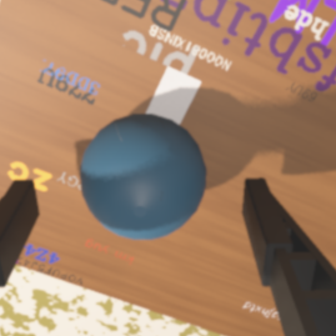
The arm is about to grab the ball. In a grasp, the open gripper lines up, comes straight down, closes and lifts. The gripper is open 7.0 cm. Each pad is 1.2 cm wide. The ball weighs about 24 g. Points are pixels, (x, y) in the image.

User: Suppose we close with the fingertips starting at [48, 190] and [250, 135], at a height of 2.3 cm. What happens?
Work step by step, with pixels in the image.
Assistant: Way in: clear.
The fingers overlap it by 1.9 cm from their tips.
Width at the pads: 4.1 cm
Once gripped, the pads press on it about 10° from head-on.
Weight: about 24 g
Center of mass: [143, 176], 0.5 cm horizontally from the middle of where it's gripped
The pads can hold that.
Answer: It's held firmly, and lifts cleanly.
